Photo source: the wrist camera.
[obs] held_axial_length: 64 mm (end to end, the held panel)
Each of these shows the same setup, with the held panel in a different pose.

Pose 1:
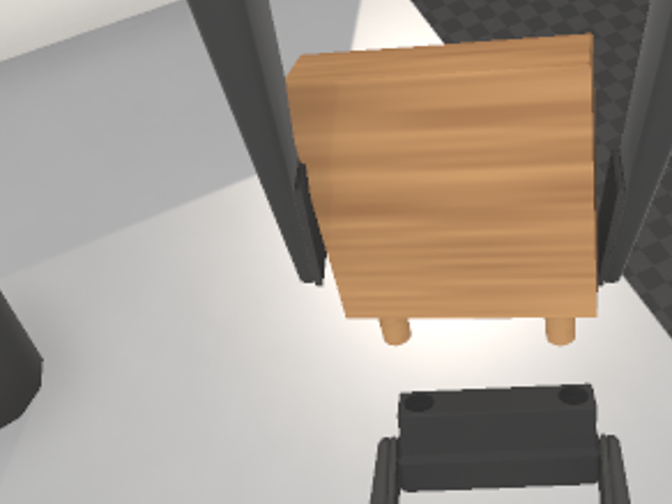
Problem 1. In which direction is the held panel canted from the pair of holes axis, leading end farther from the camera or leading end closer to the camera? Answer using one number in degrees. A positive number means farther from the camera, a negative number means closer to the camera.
9
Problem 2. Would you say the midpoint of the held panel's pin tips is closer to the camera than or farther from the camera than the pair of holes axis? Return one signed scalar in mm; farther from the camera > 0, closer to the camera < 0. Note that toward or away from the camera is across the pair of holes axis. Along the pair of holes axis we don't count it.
-3
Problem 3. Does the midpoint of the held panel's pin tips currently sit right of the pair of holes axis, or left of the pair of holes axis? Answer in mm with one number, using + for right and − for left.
-4
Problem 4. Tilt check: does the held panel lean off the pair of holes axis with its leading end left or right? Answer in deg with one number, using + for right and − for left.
4
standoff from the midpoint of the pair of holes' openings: 19 mm

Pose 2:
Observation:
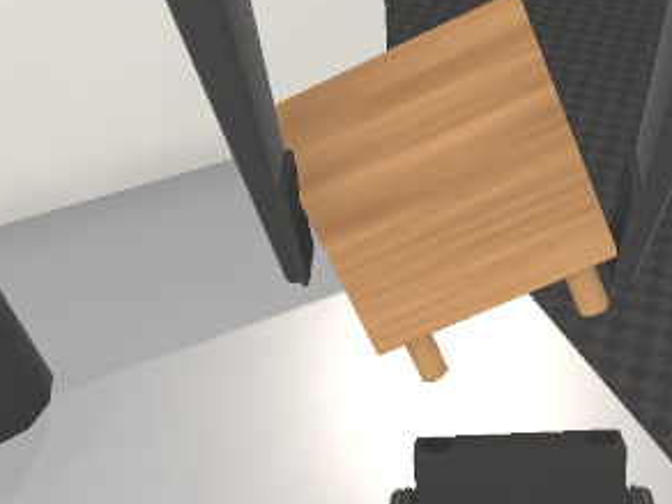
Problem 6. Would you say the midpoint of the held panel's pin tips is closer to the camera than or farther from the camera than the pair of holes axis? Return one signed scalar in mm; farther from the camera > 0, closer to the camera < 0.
0
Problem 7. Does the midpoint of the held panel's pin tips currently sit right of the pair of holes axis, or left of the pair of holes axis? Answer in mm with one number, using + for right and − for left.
0
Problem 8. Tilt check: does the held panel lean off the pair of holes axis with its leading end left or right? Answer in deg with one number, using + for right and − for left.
21
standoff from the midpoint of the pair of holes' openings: 23 mm

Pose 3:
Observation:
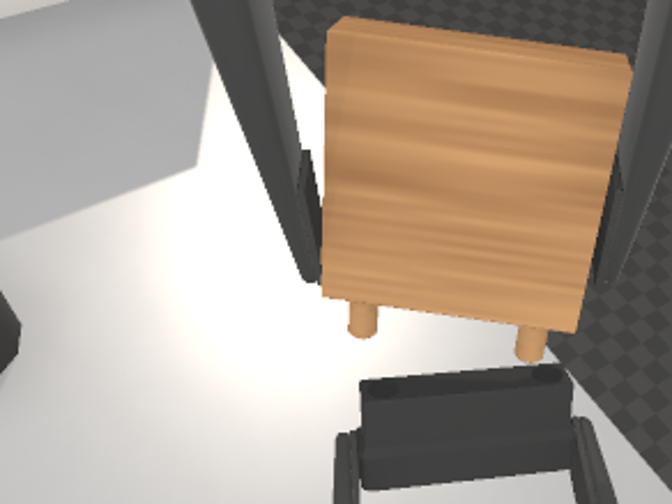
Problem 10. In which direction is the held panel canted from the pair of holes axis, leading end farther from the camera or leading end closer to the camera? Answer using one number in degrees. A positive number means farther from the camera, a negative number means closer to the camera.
3
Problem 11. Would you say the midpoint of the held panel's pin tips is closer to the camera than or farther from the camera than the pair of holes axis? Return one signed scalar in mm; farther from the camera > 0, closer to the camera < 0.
3
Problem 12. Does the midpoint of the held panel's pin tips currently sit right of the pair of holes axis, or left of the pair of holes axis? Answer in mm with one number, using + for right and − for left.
-5
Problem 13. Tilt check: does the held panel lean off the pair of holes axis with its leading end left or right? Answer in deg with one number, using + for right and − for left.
-6
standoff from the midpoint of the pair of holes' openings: 8 mm
